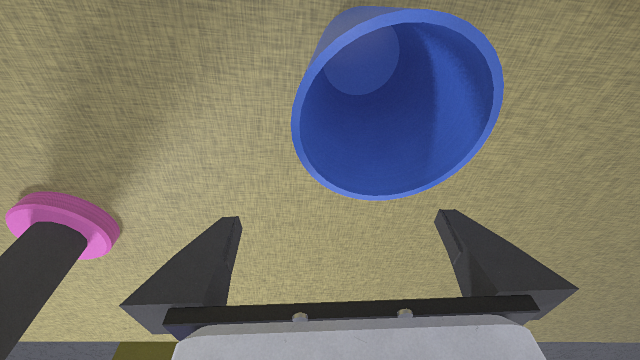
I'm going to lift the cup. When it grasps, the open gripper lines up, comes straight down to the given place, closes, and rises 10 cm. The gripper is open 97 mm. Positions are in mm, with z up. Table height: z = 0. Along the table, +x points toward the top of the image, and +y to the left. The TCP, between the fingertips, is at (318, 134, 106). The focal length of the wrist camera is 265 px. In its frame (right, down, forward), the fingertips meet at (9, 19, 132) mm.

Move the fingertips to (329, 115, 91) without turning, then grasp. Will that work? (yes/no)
no

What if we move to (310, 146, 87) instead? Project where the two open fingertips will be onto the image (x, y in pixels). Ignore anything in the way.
(230, 204) and (401, 198)

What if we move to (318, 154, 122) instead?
(191, 249) and (406, 242)

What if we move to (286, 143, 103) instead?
(238, 253) and (404, 247)
